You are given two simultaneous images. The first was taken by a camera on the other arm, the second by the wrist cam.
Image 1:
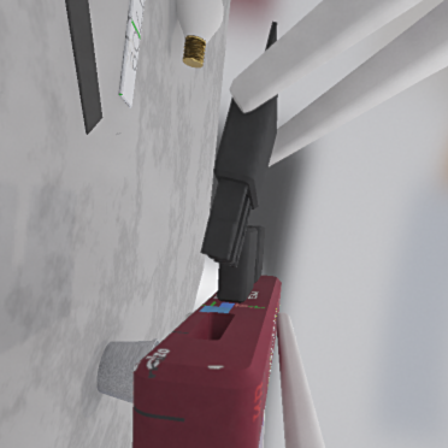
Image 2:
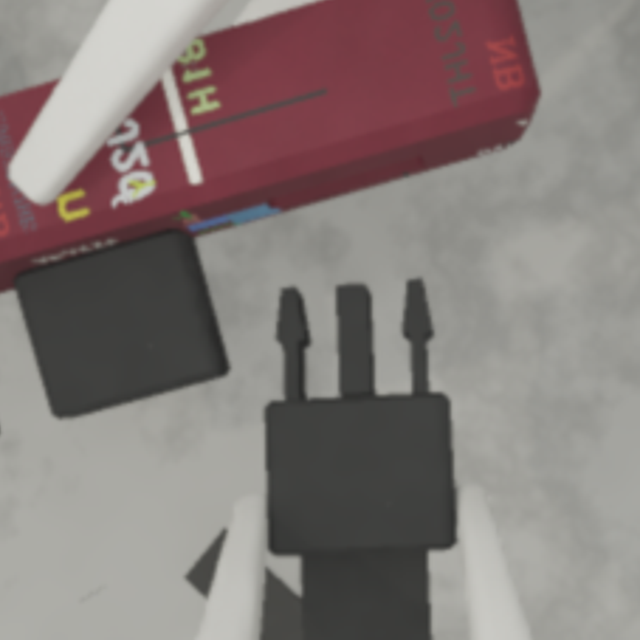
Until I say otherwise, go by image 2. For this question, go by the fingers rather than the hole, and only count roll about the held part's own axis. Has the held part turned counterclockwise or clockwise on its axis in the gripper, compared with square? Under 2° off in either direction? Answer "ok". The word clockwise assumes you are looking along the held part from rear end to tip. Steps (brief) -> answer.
Across its tip, its midline runs from (284, 292) to (424, 283)
Square in the fingers, that would run from (283, 291) to (424, 285)
So it's rolled about 6° counterclockwise
Answer: Counterclockwise

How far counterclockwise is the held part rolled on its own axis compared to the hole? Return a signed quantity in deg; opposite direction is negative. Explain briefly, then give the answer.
Across its tip, its midline runs from (284, 292) to (424, 283)
Matched to the hole, that would run from (284, 292) to (424, 284)
So it's rolled about 1° counterclockwise
Answer: 1

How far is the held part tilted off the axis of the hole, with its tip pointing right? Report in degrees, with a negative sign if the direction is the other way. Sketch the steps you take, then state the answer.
Tip at (353, 288)
30 mm back along its center line: (361, 481)
If it were straight, that would be at (403, 474)
The difference has a component of 42.0 px left
At about 6.46 px/mm, that's 42.0 / 6.46 = 6.5 mm
Its rear end leans asin(6.5 / 30) = 13° that way, so its tip points right
Answer: 13

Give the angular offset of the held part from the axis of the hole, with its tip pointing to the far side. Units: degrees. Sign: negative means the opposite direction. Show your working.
If it were straight, the held part would be seen about 83° from end-on
It's seen about 75° from end-on
Its rear end leans 83 - 75 = 8° to the near side, so its tip points to the far side
Answer: 8

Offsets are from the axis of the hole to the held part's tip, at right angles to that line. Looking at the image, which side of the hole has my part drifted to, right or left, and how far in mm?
Left, 3.0 mm

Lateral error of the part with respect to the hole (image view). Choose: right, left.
Left
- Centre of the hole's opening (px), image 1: (213, 324)
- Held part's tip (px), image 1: (220, 260)
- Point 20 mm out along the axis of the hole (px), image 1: (218, 245)
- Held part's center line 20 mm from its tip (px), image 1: (239, 184)
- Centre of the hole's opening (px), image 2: (345, 183)
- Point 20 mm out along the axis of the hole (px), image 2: (379, 309)
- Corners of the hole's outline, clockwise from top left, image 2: (262, 201), (424, 154), (425, 166), (271, 210)
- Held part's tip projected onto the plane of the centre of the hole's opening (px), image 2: (326, 188)
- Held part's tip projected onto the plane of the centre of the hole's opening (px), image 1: (216, 321)
